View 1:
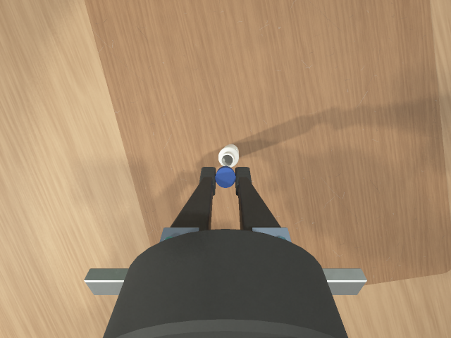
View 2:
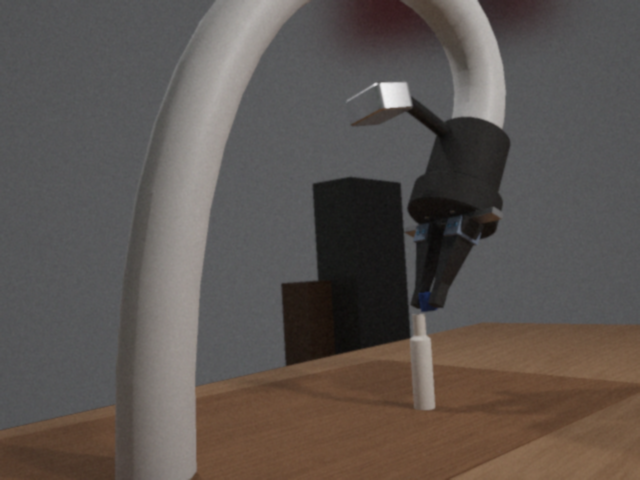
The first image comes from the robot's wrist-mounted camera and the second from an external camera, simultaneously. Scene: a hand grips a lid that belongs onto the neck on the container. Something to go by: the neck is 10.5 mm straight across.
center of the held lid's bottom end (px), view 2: (429, 310)
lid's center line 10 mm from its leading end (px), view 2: (427, 299)
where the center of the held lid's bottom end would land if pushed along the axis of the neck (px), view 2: (429, 313)
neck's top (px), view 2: (418, 314)

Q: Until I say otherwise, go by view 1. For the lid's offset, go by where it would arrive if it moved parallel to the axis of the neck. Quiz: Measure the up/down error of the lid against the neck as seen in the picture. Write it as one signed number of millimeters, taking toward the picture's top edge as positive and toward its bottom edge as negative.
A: -11.0 mm

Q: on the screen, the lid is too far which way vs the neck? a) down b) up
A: a
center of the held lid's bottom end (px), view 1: (225, 175)

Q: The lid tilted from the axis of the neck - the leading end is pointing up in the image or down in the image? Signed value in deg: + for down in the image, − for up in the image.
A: 3
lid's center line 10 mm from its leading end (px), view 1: (225, 176)

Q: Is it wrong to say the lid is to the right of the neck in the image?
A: Yes

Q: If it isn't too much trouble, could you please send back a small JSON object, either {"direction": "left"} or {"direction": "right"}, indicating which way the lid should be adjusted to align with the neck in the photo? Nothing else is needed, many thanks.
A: {"direction": "right"}
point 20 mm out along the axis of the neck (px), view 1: (225, 163)
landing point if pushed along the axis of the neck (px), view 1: (225, 174)
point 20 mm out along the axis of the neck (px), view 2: (416, 290)
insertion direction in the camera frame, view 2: [0.06, 1.00, -0.05]
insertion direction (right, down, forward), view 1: [0.06, -0.13, 0.99]
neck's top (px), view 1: (227, 160)
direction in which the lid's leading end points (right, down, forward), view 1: [0.00, -0.08, 1.00]
